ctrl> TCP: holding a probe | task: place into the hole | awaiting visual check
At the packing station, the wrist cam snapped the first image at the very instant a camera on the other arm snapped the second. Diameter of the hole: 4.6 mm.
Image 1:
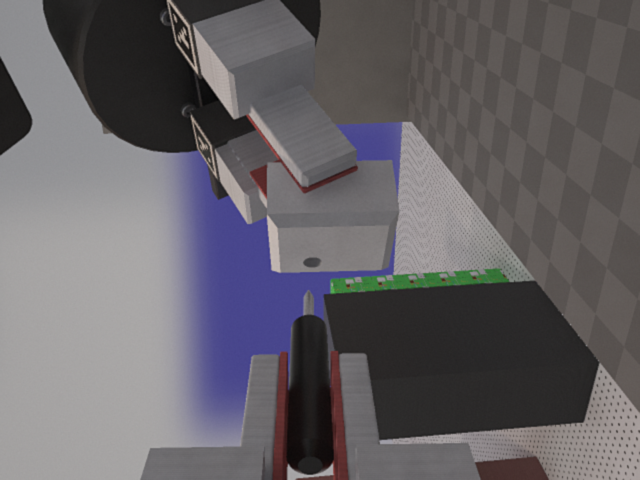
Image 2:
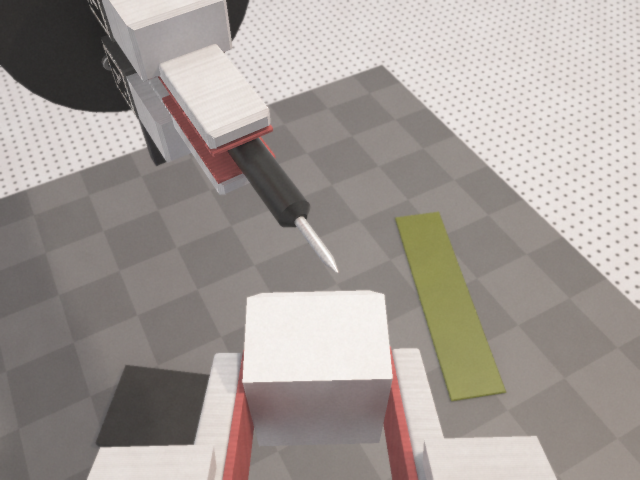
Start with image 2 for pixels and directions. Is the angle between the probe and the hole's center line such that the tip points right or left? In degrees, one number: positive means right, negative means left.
30
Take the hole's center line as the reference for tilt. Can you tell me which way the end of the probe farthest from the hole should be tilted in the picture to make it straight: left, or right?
Right
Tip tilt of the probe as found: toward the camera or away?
As found, the tip is tilted 3° away from the camera.
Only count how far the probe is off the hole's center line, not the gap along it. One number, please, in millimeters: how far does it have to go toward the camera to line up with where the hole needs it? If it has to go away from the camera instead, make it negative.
-1.2 mm
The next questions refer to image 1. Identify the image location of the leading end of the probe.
(308, 290)
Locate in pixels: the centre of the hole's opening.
(312, 262)
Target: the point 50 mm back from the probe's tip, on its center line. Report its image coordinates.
(310, 444)
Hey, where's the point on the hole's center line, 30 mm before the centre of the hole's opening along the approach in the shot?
(317, 379)
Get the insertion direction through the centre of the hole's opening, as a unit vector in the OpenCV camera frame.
[-0.04, -0.82, 0.58]
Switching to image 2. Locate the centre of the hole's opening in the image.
(343, 313)
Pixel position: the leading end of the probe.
(338, 273)
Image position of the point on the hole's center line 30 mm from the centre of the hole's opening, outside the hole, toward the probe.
(337, 191)
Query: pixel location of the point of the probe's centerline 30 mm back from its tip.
(263, 172)
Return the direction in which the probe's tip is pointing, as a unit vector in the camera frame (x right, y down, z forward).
[0.52, 0.70, -0.50]
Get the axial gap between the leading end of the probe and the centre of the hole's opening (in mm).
8.2 mm
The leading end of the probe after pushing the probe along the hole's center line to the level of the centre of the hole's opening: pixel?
(340, 310)
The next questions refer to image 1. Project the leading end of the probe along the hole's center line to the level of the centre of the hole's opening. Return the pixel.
(307, 261)
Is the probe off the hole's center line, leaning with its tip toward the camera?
no
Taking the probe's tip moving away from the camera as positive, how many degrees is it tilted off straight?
30°
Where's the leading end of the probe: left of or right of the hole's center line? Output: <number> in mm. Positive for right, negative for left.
-1.2
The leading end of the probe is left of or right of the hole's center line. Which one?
left
